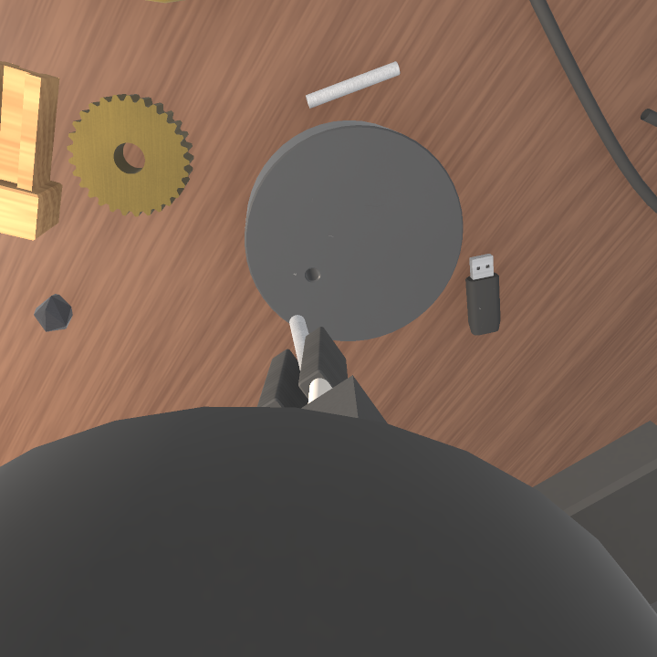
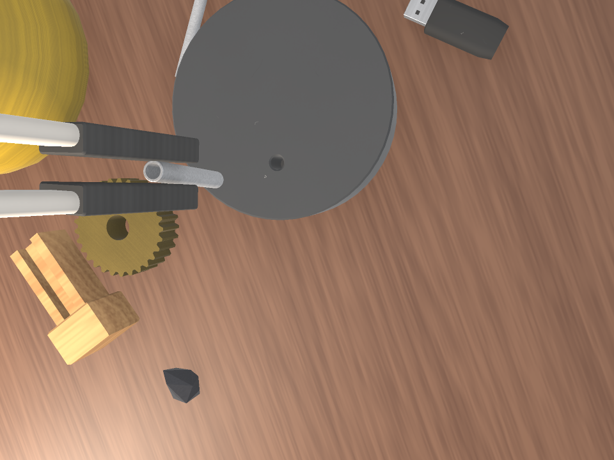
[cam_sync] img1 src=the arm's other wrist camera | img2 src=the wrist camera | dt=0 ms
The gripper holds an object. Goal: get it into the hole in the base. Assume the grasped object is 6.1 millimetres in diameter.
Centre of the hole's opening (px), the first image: (312, 275)
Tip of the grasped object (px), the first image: (297, 322)
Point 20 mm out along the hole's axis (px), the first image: (316, 289)
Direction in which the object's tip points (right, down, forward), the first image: [-0.15, -0.40, 0.91]
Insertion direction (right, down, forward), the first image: [-0.11, -0.42, 0.90]
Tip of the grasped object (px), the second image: (215, 179)
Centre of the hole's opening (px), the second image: (277, 162)
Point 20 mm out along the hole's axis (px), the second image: (264, 160)
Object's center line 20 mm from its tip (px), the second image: (191, 176)
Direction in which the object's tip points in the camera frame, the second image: [0.21, -0.04, 0.98]
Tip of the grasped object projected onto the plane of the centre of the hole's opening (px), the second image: (262, 180)
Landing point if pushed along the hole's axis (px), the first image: (290, 274)

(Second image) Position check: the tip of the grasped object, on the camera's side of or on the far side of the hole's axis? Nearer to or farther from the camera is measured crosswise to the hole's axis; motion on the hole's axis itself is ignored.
Far side

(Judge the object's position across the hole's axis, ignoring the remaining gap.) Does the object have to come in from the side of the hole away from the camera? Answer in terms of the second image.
Yes

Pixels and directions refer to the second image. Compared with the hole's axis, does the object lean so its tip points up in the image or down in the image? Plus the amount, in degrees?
3° down

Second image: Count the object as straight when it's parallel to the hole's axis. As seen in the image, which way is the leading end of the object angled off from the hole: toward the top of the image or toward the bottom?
bottom
